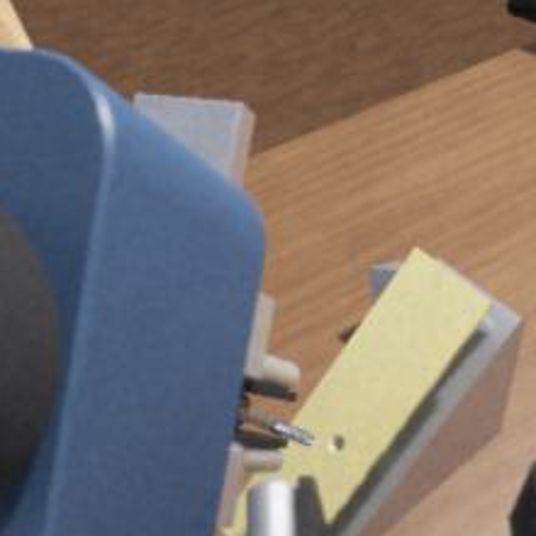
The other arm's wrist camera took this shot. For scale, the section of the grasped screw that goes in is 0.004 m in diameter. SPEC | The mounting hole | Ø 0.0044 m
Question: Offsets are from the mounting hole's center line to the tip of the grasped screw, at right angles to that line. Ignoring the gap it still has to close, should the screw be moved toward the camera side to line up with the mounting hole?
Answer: Yes

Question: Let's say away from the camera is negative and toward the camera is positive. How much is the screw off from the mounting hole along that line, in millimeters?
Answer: -1.9 mm

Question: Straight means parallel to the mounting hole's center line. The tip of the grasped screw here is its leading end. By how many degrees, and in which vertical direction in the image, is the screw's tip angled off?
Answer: 5.2° down

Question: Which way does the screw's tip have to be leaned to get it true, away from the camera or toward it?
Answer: Away

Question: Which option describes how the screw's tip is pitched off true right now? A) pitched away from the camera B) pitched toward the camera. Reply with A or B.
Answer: B

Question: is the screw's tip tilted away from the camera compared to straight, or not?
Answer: no
